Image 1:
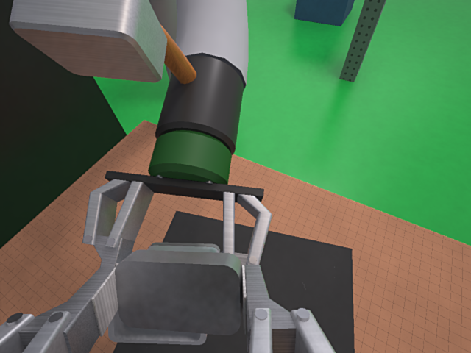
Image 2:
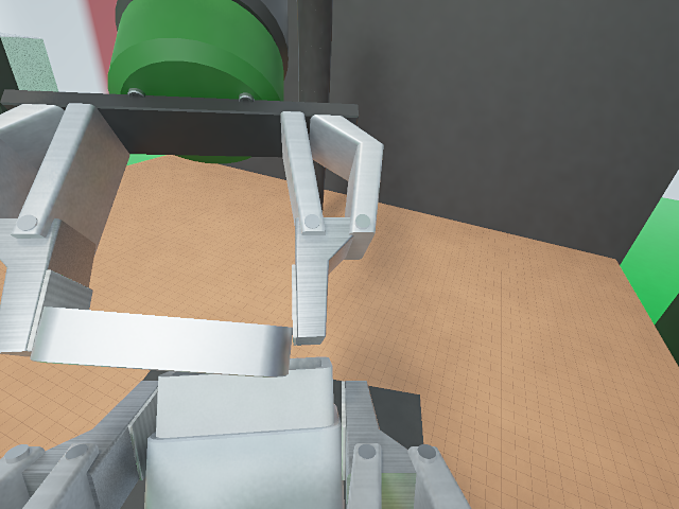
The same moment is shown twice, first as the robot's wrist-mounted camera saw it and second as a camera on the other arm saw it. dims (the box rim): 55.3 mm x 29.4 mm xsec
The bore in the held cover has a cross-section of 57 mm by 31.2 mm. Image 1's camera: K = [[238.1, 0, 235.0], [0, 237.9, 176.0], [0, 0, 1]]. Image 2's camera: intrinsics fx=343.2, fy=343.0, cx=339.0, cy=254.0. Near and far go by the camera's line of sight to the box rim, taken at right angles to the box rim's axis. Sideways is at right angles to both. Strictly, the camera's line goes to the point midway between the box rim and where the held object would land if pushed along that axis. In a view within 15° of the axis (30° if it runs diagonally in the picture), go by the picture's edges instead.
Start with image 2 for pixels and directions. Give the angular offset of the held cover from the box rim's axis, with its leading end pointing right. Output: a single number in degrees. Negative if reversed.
-7.6
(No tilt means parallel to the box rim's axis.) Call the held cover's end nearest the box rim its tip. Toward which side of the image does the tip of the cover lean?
Left
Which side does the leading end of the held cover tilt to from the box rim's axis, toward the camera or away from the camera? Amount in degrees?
Toward, 1.1°
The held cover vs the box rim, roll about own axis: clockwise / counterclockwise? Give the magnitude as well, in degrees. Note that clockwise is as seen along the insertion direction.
Counterclockwise, 2.8°
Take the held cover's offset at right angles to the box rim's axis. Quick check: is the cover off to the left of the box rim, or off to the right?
It's off to the left.
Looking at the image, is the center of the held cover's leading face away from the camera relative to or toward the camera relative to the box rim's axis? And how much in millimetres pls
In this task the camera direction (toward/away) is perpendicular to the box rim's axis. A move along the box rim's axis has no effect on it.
Toward, 19.9 mm
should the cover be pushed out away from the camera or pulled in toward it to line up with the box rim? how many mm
pushed out away from the camera, 19.9 mm
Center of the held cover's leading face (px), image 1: (184, 282)
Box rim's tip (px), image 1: (157, 319)
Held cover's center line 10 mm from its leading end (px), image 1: (177, 294)
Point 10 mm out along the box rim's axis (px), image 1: (150, 332)
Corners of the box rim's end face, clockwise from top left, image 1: (107, 292), (207, 295), (206, 345), (108, 342)
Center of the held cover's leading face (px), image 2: (180, 363)
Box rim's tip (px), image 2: (253, 365)
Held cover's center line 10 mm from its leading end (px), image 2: (186, 327)
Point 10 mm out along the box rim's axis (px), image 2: (253, 336)
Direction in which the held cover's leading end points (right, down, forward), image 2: [-0.08, 0.97, -0.22]
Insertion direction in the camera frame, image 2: [0.04, 0.99, -0.17]
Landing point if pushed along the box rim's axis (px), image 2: (179, 381)
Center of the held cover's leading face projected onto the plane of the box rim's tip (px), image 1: (186, 277)
